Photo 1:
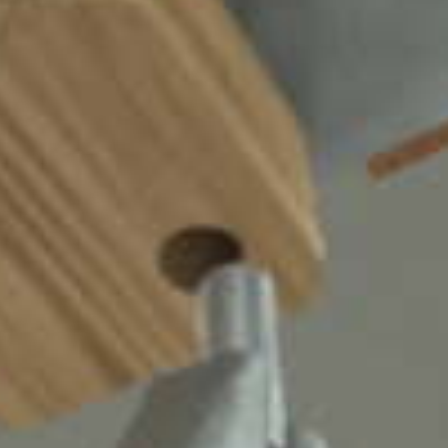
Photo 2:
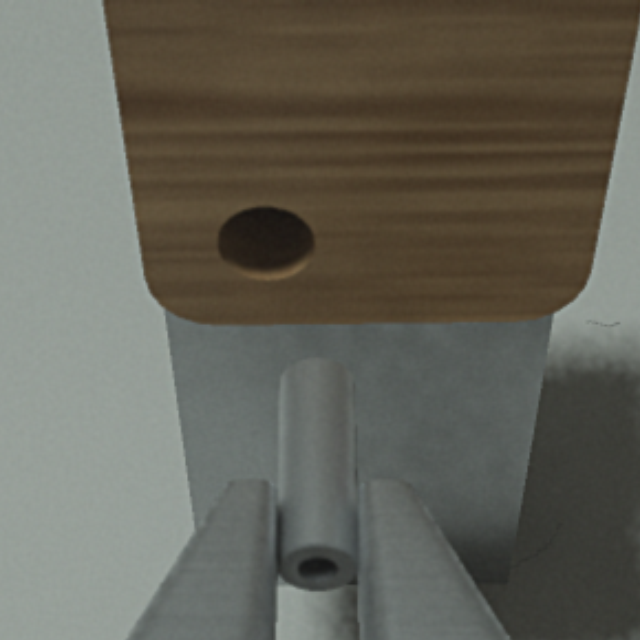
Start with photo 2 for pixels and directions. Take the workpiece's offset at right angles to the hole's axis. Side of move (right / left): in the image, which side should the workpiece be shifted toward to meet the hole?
Left
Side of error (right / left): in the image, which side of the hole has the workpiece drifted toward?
Right
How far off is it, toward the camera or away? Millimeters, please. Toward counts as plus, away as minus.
-6 mm
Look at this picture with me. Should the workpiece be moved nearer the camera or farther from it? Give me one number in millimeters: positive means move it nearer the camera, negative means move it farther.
+6 mm
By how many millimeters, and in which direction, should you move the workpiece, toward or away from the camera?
6 mm toward the camera
